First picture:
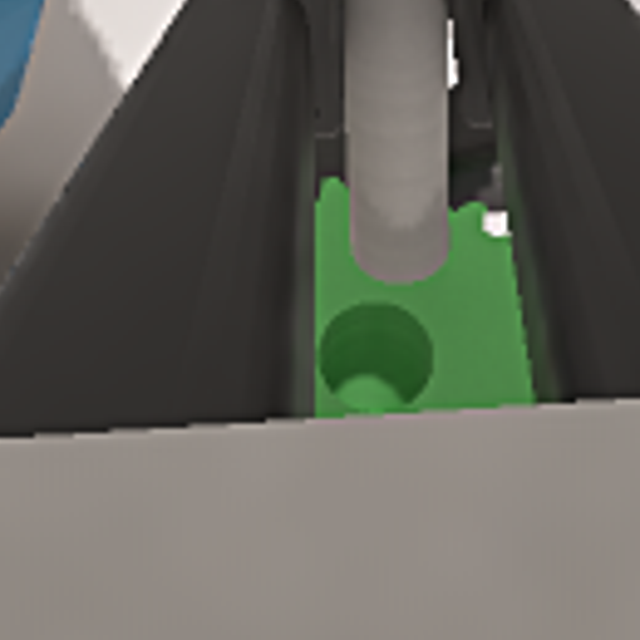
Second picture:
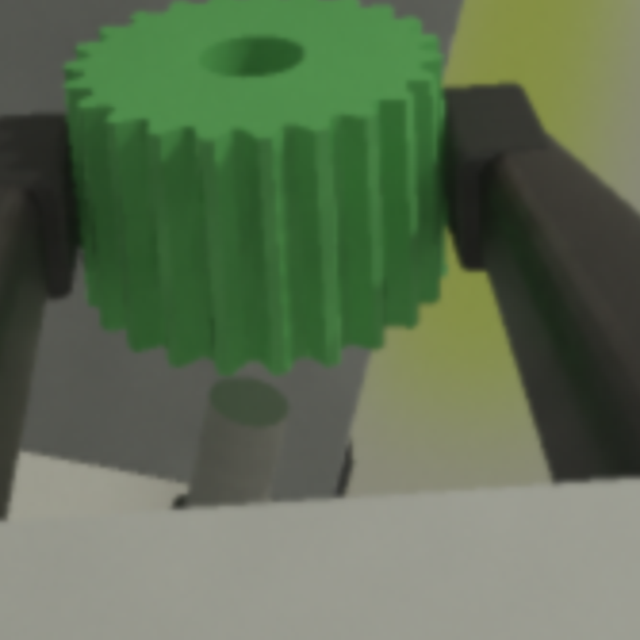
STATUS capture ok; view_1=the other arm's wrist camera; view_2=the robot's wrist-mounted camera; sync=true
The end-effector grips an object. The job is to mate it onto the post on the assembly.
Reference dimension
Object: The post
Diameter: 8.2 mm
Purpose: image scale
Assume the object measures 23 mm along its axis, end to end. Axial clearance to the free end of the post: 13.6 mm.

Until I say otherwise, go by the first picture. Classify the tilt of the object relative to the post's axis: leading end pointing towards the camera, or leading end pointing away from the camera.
towards

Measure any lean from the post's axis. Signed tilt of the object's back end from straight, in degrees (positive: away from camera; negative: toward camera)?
+14°

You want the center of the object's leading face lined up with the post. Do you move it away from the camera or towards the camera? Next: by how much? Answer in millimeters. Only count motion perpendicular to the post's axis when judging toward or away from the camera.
0 mm

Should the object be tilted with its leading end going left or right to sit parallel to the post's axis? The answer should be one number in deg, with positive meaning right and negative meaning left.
-2

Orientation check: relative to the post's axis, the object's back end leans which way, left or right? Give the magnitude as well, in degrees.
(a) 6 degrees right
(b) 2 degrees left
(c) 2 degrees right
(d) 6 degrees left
b

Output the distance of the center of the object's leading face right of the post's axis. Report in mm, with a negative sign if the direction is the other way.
-2

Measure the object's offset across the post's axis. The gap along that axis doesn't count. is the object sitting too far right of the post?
no
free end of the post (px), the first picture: (400, 245)
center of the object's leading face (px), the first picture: (376, 355)
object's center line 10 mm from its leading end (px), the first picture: (374, 408)
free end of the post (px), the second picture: (249, 401)
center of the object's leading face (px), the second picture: (265, 269)
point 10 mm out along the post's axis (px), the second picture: (268, 314)
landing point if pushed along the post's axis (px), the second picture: (240, 386)
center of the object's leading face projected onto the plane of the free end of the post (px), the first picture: (371, 242)
